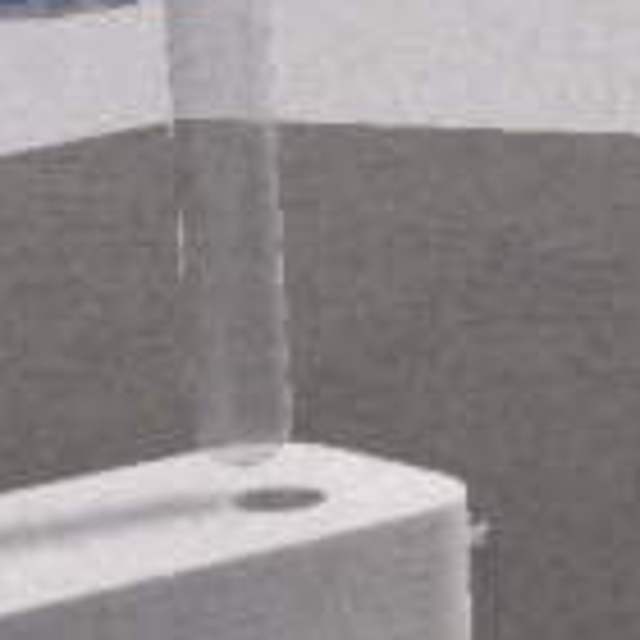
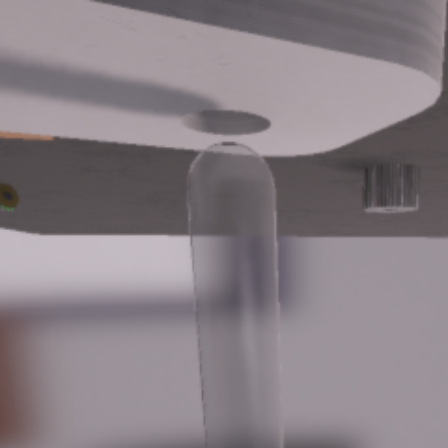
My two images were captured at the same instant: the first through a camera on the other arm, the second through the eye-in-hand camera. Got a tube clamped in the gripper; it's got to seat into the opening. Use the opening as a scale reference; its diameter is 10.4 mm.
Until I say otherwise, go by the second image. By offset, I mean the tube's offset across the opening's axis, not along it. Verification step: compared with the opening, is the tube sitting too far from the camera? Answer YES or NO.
NO
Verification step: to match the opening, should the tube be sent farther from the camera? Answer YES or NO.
YES
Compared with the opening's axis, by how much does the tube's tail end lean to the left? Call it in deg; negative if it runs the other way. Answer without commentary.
-1
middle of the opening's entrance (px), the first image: (275, 499)
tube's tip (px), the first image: (243, 465)
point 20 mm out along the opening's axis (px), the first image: (264, 295)
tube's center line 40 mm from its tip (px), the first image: (218, 46)
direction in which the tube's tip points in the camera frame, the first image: [0.05, 0.93, 0.36]
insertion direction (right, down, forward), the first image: [0.05, 0.93, 0.37]
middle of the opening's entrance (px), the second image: (226, 123)
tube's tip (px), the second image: (229, 143)
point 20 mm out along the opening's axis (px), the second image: (233, 299)
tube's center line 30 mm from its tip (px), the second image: (242, 406)
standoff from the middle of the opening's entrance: 3.0 mm
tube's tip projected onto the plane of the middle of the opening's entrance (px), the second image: (227, 113)
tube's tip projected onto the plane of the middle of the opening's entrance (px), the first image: (245, 494)
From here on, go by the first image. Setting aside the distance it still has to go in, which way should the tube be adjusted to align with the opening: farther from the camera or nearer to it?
Nearer
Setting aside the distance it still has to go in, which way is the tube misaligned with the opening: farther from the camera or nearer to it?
Farther
